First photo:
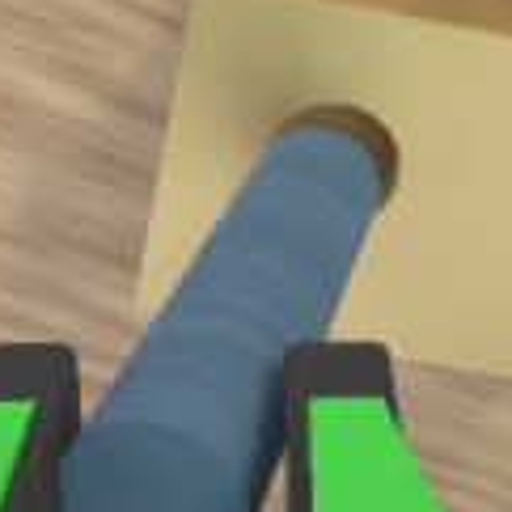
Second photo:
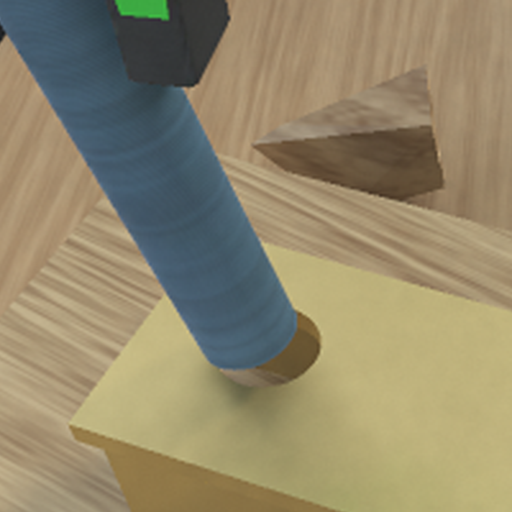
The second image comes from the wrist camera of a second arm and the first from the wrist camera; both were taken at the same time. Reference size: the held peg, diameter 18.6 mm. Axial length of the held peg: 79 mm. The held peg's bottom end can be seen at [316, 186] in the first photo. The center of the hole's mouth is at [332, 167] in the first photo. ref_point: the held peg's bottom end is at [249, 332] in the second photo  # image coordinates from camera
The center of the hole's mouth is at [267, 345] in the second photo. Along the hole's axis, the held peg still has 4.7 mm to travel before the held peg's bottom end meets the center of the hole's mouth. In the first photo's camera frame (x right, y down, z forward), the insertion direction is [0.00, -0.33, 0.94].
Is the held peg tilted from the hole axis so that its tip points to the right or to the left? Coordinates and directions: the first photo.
Right

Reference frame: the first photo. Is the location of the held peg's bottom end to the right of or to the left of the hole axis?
Left
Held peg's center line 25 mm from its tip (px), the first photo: [279, 258]
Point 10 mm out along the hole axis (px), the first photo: [335, 192]
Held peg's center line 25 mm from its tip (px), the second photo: [194, 234]
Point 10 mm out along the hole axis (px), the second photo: [259, 310]
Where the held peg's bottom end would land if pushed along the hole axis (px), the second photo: [253, 348]
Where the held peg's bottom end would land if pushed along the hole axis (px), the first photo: [316, 174]

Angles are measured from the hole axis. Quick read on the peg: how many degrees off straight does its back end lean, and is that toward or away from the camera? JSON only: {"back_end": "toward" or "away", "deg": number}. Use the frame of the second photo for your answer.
{"back_end": "away", "deg": 5}

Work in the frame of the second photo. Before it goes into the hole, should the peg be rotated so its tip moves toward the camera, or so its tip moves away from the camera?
It should be rotated so its tip moves away from the camera.

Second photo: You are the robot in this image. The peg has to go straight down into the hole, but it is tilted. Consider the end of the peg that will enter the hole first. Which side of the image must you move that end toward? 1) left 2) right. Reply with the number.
1

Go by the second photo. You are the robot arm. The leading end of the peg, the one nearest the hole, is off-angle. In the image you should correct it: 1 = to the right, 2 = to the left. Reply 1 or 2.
2
